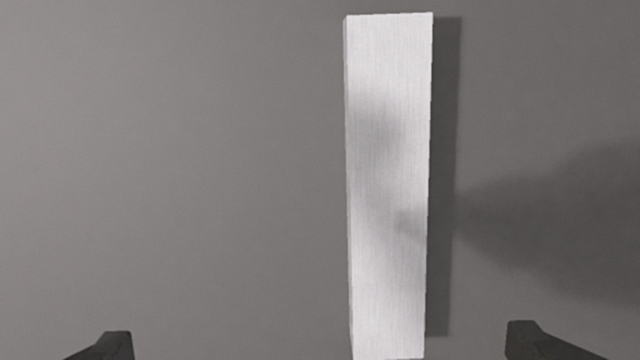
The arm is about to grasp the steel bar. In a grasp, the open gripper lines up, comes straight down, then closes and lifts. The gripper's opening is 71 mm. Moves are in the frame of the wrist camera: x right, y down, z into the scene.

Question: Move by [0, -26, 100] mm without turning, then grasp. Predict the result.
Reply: A finger hits the steel bar on the way in.

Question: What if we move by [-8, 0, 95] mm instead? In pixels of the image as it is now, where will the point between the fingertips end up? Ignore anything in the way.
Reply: [300, 256]
